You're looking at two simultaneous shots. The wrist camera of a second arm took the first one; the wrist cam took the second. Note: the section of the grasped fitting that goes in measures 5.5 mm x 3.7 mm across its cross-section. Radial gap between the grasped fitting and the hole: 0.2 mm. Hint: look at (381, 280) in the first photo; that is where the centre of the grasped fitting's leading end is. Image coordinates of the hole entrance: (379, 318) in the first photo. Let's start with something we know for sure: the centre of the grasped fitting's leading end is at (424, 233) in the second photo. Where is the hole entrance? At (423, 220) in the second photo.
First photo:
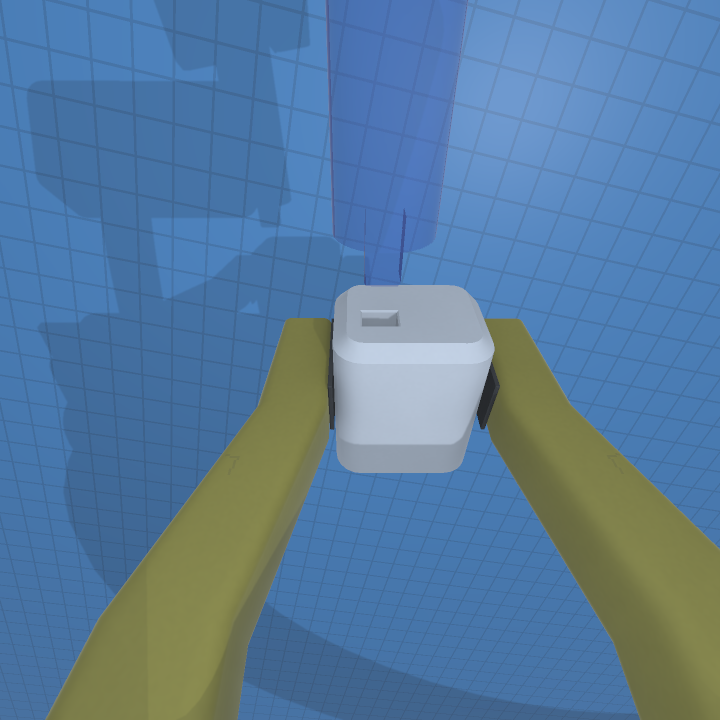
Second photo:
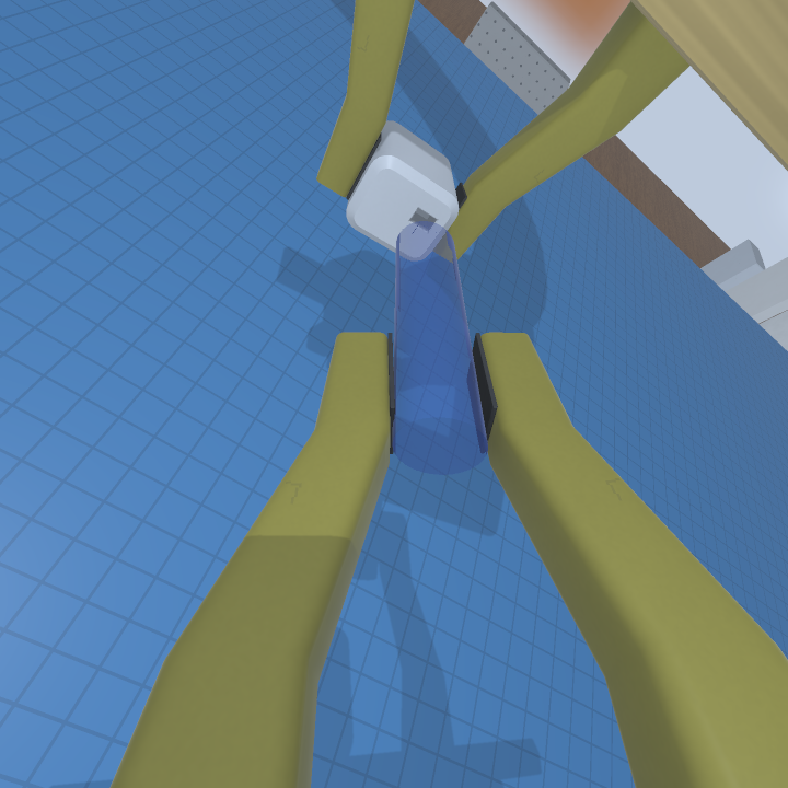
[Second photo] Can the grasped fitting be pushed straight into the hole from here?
Yes. It's lined up and straight, so slide it straight in.

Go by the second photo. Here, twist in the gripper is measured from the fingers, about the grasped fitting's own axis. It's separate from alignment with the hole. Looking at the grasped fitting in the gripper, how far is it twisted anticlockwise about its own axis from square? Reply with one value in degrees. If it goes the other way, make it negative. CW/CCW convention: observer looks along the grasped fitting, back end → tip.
-31

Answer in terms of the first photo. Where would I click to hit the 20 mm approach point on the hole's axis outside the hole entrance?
(386, 197)

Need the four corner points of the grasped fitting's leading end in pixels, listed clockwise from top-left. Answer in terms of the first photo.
(365, 275), (396, 275), (398, 286), (366, 286)

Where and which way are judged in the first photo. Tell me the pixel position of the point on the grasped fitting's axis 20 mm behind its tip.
(389, 139)

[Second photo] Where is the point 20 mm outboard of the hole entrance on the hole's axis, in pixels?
(426, 258)

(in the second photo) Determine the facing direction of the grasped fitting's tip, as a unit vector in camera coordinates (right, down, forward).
[0.01, -0.71, 0.71]

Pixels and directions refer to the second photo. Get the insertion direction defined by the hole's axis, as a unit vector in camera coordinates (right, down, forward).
[0.01, -0.71, 0.71]

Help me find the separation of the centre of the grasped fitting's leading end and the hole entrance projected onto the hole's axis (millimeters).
7.1

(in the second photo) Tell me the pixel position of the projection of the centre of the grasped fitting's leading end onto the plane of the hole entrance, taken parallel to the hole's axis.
(423, 220)

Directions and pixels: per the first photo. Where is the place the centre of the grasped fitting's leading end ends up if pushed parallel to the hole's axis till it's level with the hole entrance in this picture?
(379, 318)
